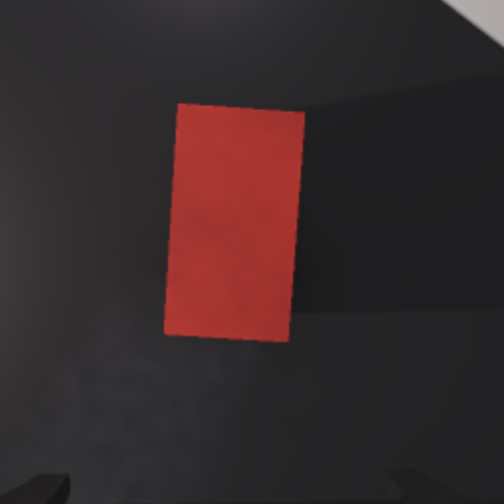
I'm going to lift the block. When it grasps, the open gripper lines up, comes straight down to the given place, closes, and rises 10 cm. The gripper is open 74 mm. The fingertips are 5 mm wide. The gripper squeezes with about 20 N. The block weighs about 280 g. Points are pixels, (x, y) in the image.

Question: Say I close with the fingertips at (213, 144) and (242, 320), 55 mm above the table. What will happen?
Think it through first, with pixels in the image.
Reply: Way in: a finger hits the block at (247, 339).
Answer: A finger hits the block on the way in.
